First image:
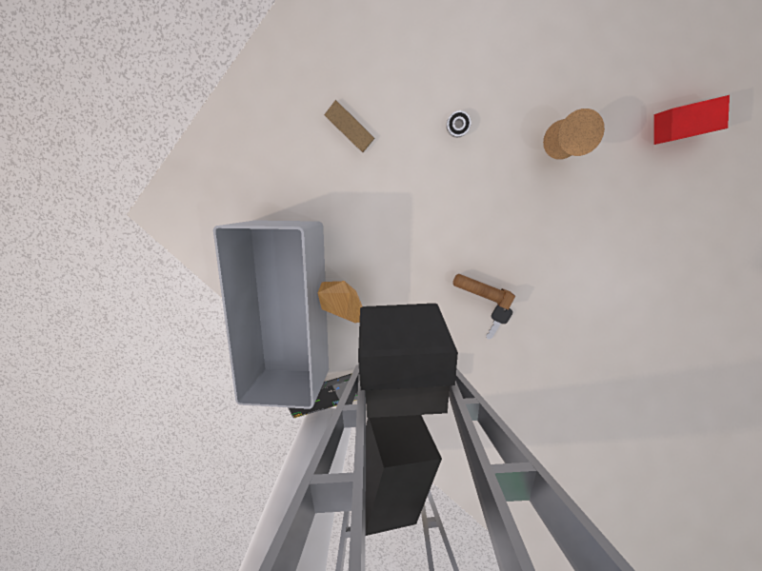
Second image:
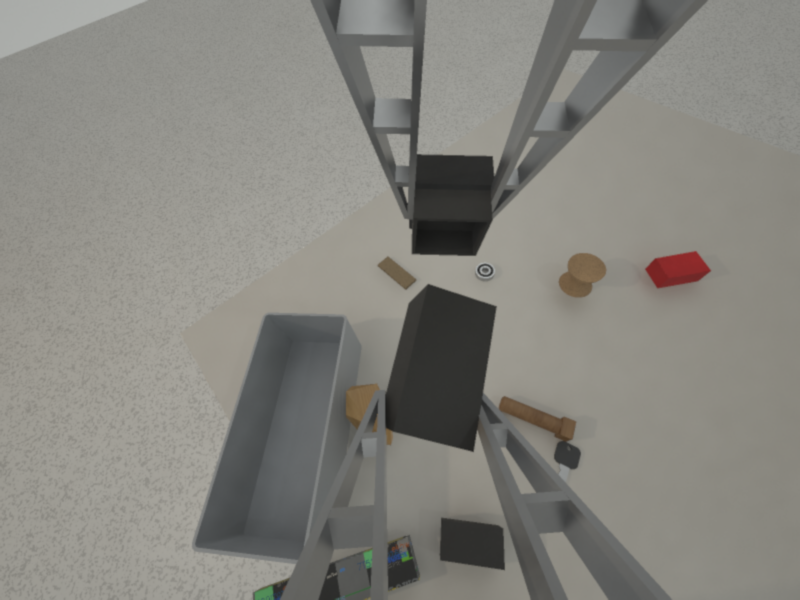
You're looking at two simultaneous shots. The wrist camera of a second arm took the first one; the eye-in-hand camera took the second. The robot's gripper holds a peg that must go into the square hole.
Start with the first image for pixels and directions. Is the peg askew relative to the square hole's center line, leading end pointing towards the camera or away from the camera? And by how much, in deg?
1 deg away
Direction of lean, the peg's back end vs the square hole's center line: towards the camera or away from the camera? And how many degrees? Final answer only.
1 deg towards
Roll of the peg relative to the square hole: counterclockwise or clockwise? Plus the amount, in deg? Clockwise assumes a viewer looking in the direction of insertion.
14 deg clockwise
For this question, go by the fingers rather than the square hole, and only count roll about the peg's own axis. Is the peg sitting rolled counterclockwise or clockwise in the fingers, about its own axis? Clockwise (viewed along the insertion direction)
Clockwise
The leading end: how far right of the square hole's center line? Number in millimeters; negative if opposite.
0.0
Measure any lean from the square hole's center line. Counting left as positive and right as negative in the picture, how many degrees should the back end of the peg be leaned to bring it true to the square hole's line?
-12°
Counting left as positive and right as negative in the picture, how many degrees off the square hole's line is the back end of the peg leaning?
12°
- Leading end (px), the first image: (403,435)
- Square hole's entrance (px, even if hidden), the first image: (403,386)
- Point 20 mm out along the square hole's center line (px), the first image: (403,419)
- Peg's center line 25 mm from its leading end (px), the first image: (393,469)
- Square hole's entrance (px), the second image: (447,239)
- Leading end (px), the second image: (449,304)
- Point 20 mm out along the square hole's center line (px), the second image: (448,281)
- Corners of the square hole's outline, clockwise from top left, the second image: (417,220), (487,222), (473,254), (414,253)
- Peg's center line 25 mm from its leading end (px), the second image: (436,364)
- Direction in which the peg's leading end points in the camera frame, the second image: [0.24, -0.92, 0.32]
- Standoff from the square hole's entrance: 30.3 mm
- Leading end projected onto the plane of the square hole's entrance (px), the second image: (447,239)
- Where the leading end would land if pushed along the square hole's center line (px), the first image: (403,386)
